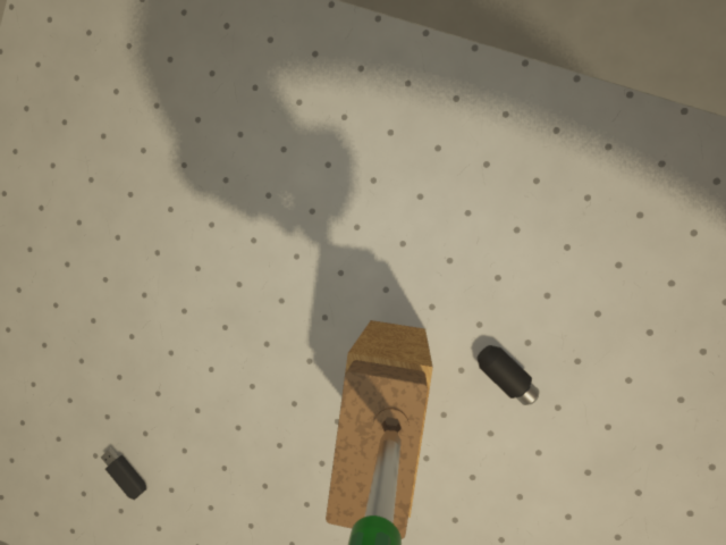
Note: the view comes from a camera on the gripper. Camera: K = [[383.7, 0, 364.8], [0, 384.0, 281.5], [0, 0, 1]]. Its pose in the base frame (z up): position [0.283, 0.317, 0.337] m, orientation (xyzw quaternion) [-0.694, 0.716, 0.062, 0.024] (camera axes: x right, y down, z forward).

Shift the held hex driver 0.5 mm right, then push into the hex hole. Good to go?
Not yet. That move goes the wrong way. Tilt the held hex driver's rear end 4 degrees towards the camera, pivoting on its tip. Roll it 6 degrees clockwise, as seen from its rear end. Shift the held hex driver 0.5 mm left. Then push it straight in.
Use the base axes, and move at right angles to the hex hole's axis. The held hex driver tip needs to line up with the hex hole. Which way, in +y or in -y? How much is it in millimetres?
+y, 0.5 mm
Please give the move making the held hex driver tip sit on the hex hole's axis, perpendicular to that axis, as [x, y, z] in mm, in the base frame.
[0.5, 0.5, 0.0]
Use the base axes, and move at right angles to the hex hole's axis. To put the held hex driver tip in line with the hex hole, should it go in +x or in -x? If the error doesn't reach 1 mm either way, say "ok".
ok
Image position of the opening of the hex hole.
(391, 426)
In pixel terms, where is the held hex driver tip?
(391, 438)
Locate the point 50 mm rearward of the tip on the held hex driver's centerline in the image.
(379, 513)
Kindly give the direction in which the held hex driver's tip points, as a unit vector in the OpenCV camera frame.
[0.14, -0.12, 0.98]
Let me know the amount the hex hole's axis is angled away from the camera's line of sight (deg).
24 degrees
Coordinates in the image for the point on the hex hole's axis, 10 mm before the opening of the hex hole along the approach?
(390, 435)
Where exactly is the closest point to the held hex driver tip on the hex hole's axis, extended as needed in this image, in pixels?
(390, 437)
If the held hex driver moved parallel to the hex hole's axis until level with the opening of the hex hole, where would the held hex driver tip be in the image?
(392, 427)
